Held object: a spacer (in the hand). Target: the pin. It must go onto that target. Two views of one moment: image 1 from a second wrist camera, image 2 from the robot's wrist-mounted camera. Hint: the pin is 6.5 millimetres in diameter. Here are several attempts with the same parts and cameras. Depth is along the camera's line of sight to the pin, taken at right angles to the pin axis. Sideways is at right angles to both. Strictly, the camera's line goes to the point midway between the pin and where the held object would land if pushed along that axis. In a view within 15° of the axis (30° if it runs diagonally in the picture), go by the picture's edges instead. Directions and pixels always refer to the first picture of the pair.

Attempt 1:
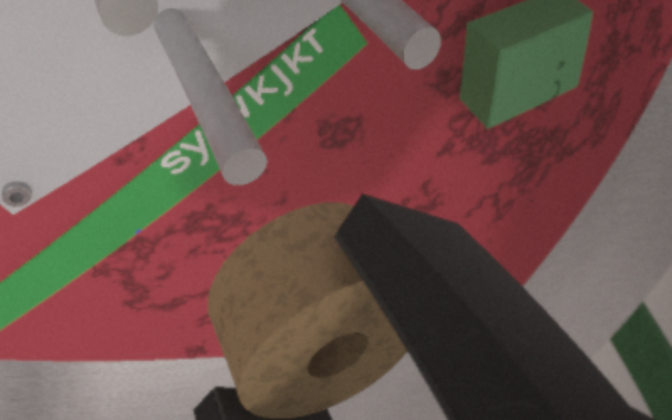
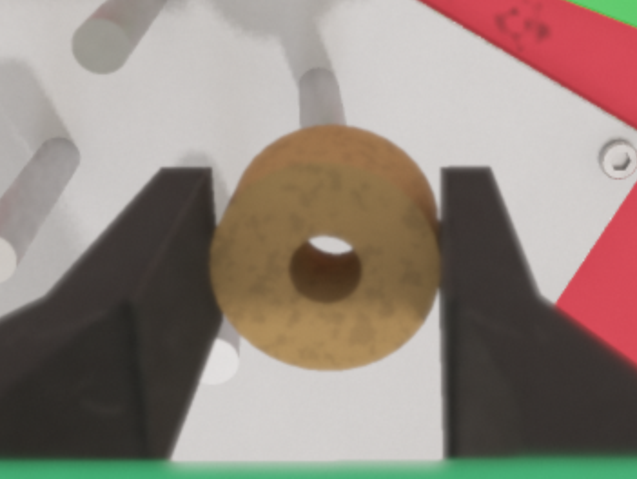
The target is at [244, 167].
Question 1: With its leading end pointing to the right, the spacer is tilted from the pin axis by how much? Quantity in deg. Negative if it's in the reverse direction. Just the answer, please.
-4
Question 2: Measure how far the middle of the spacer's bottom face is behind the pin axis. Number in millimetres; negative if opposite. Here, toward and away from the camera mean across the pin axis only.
0.0
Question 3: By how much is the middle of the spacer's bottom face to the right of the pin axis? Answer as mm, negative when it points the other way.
0.0

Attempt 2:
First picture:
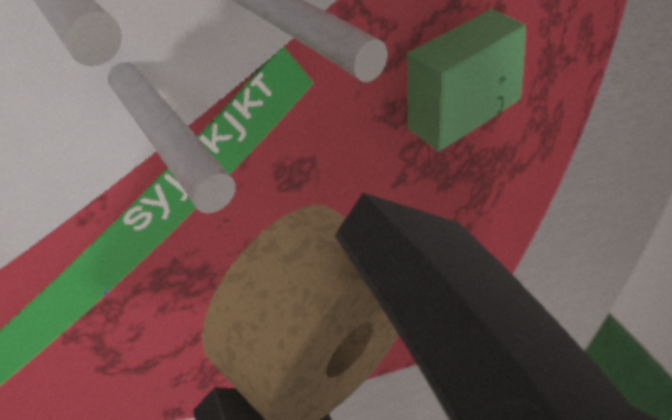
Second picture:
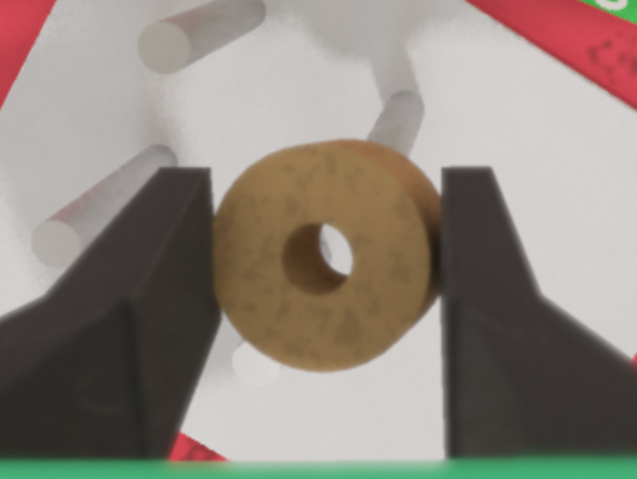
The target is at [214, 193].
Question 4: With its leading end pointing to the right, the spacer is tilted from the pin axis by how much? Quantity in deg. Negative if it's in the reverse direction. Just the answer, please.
-12
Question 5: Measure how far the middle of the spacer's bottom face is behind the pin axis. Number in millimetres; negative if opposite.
-1.2
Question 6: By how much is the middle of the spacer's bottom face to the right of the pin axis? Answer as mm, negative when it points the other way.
-0.8

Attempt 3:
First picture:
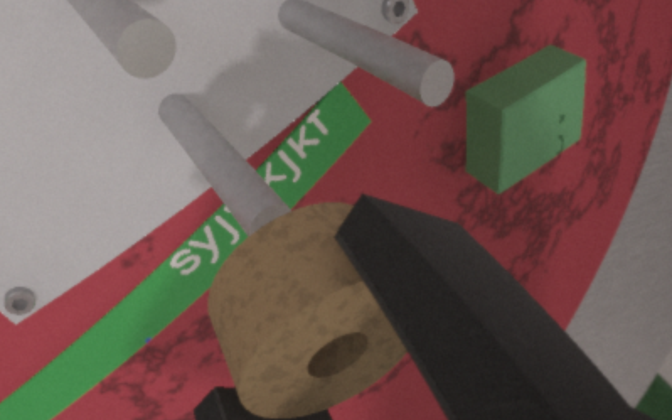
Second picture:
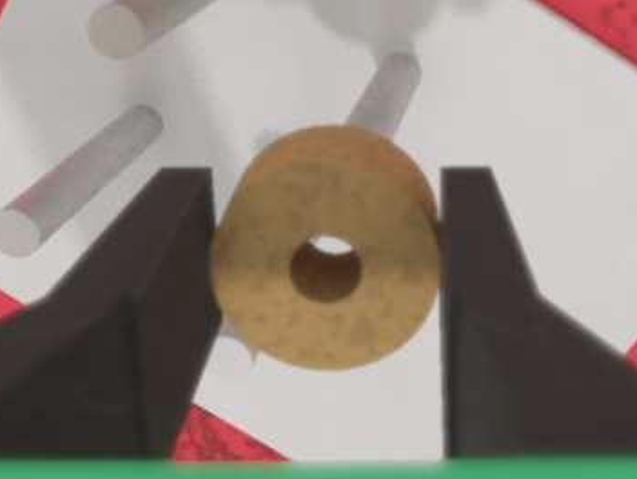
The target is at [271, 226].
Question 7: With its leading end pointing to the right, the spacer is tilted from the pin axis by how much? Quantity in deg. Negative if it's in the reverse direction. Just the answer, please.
6
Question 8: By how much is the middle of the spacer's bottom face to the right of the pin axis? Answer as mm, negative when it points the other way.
-1.5

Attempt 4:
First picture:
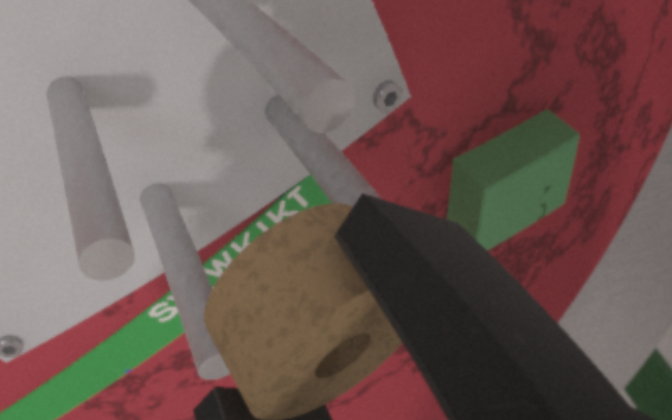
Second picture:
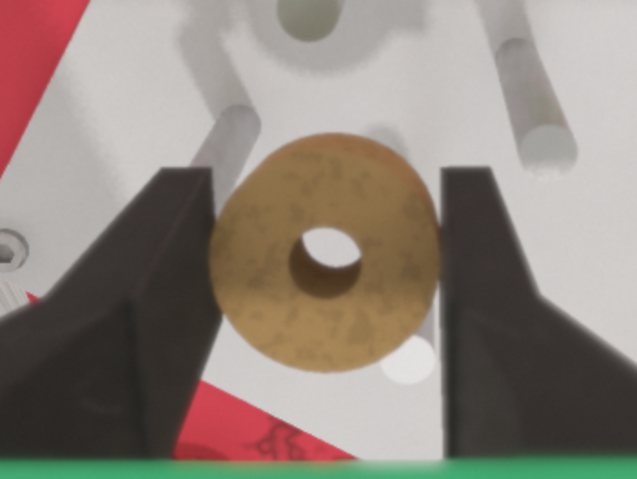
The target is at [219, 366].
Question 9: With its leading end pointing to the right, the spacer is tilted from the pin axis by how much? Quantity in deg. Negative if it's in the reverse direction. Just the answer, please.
-7
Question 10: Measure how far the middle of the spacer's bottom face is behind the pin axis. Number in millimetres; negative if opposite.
-20.2
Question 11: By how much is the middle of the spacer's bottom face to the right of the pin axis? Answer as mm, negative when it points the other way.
12.5

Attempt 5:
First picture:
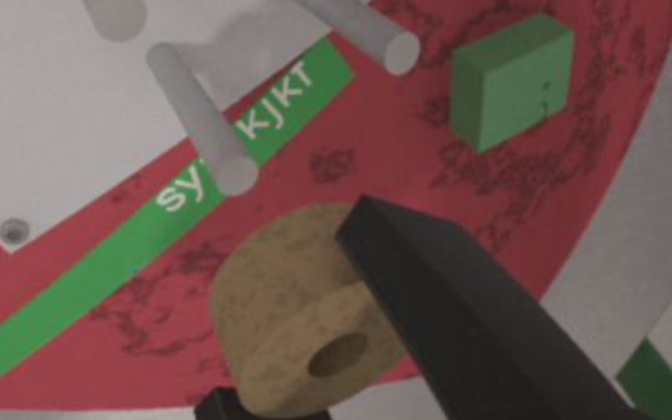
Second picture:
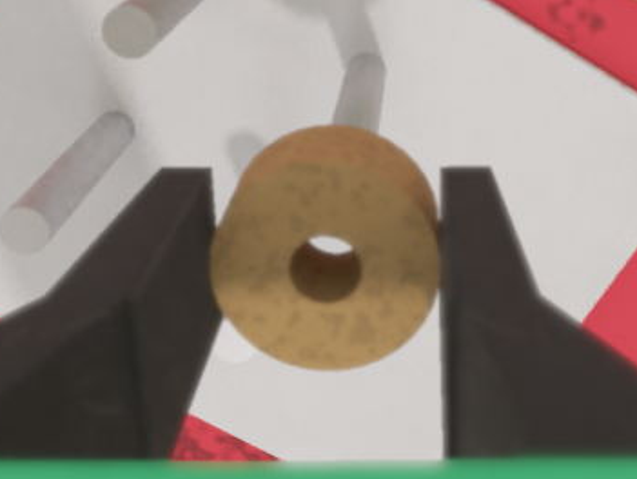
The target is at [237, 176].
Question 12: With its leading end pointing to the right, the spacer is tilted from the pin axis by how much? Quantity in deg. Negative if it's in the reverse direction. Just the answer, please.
0
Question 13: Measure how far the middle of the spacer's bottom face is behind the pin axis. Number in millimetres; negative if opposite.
0.0
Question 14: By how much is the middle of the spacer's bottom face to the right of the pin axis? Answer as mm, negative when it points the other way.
0.0
